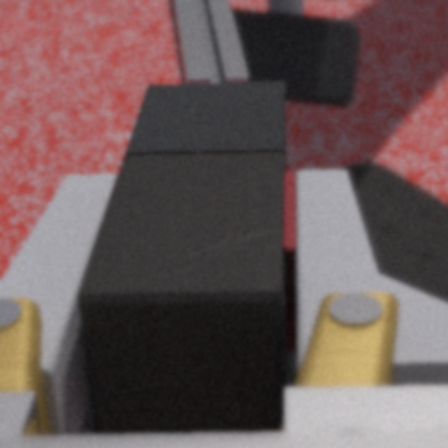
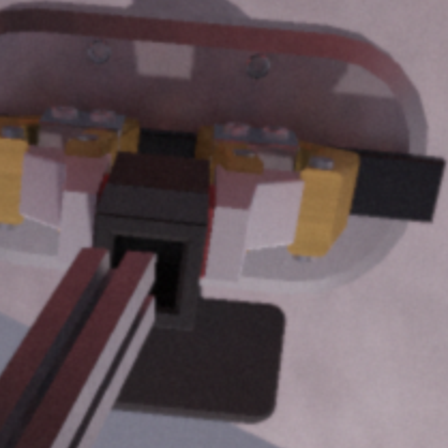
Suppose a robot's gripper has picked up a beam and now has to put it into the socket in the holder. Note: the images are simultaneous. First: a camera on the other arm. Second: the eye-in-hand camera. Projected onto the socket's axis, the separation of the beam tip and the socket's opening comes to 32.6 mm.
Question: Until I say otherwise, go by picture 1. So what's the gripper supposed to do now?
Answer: Swing the beam's back end 11 degrees right and 9 degrees away from the camera, pivoting on its leading end. Roll it 5 degrees clockwise, as seen from its back end. Move the beam 1.3 mm right and 8.2 mm toward the camera. Then push it straight in.
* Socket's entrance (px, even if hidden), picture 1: (219, 143)
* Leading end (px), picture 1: (217, 103)
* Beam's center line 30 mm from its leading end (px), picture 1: (199, 16)
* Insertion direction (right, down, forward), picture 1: [-0.01, 0.43, -0.90]
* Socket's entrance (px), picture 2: (144, 273)
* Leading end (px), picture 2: (118, 283)
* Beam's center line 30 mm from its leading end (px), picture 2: (53, 399)
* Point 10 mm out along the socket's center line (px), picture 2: (141, 291)
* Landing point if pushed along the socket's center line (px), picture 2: (132, 223)
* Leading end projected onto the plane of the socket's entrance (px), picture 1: (201, 195)
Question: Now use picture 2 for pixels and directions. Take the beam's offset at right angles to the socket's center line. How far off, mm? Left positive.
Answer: 3.5 mm
